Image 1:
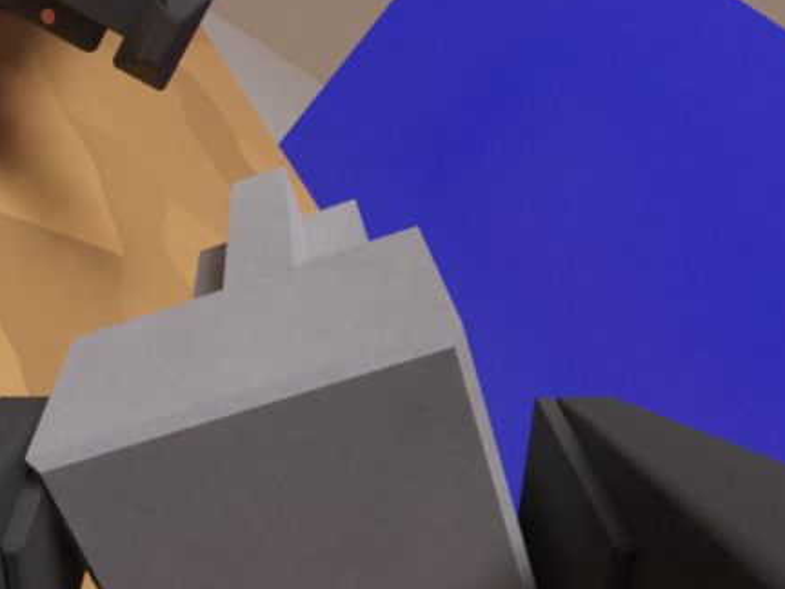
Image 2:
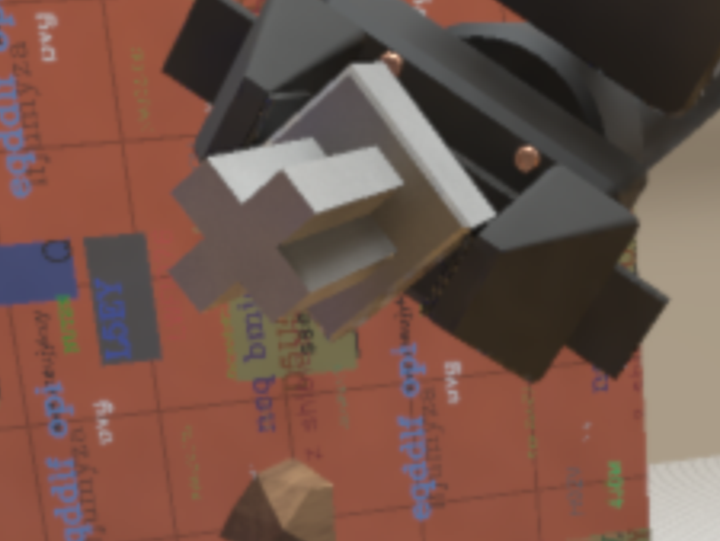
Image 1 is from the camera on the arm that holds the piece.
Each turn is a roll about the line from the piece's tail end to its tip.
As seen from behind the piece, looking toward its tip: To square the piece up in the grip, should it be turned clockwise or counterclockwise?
Clockwise
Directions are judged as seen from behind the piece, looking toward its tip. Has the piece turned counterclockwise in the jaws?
Yes
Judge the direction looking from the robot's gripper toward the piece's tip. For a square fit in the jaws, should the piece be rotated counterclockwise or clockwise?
Clockwise
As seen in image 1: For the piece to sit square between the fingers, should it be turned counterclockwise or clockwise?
Clockwise
